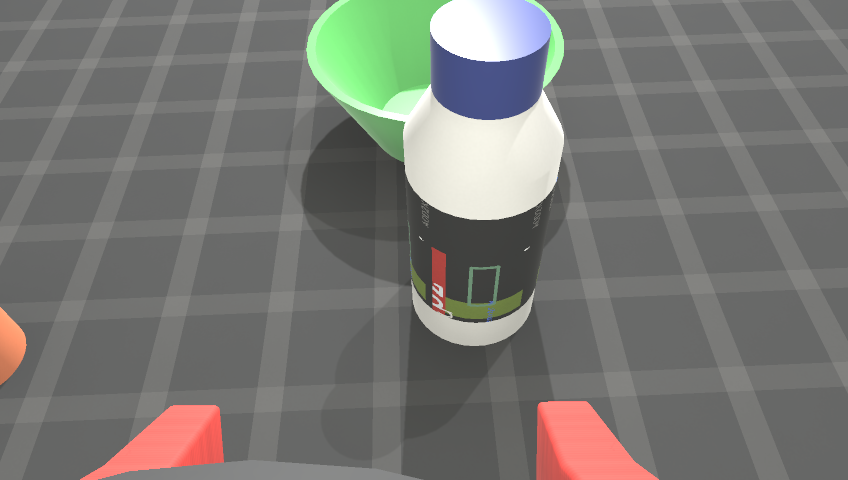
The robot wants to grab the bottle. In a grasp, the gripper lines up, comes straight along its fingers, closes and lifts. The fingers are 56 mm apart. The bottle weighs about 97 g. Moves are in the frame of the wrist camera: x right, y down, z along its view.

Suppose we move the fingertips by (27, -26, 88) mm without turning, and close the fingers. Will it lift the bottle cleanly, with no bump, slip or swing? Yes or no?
Yes
